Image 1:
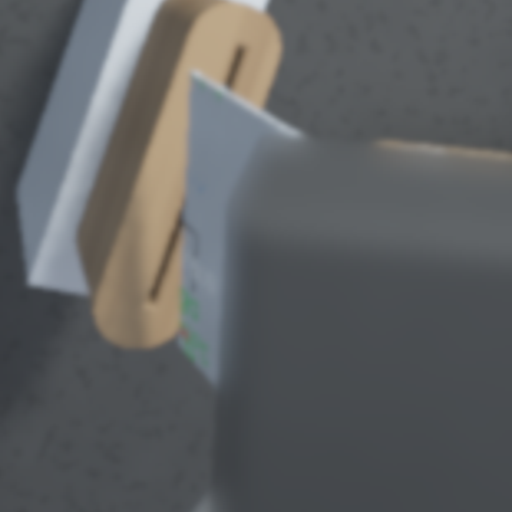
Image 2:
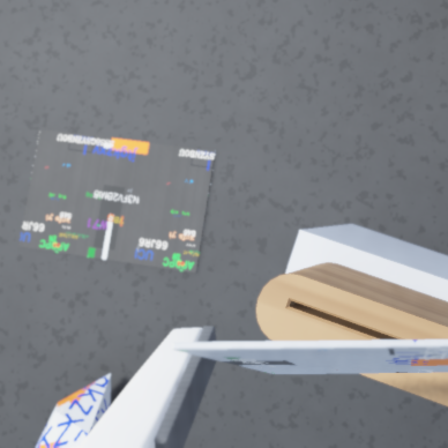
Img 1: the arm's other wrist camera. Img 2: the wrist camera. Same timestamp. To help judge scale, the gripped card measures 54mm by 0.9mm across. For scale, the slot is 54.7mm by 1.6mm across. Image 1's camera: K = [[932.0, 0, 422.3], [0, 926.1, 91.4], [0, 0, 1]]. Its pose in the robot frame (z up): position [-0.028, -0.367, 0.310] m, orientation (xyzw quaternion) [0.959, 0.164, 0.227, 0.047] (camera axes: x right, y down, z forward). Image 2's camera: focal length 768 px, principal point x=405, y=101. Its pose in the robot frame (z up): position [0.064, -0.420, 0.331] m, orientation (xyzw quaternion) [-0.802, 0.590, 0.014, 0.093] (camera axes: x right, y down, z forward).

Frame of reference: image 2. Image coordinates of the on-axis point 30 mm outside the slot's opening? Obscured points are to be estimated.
x=366, y=362

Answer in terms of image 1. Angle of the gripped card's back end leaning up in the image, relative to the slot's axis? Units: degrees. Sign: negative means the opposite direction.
-8

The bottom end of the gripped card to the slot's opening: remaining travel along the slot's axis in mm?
14.9 mm

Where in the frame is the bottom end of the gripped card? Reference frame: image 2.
x=388, y=371

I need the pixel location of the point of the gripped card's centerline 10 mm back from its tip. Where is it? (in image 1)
x=210, y=234

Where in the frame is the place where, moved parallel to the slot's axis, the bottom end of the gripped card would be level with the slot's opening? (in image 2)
x=397, y=358

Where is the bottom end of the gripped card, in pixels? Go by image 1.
x=185, y=212

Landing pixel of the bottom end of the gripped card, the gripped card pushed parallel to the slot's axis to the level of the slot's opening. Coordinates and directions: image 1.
x=171, y=191

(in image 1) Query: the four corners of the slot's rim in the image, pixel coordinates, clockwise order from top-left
x=237, y=49, x=245, y=51, x=155, y=303, x=147, y=301

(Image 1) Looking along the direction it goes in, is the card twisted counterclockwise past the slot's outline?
Yes.

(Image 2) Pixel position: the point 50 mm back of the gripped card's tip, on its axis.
x=383, y=359

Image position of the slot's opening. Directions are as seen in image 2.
x=387, y=338

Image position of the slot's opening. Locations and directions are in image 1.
x=196, y=176

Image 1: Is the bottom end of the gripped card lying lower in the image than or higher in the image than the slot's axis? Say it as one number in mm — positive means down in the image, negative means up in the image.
2.4

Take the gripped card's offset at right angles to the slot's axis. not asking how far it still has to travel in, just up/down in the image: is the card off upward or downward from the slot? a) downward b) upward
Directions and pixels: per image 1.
a

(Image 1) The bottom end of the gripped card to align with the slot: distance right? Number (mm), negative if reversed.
5.0

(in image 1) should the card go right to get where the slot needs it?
yes

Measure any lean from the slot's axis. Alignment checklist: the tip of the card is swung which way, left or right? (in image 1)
left
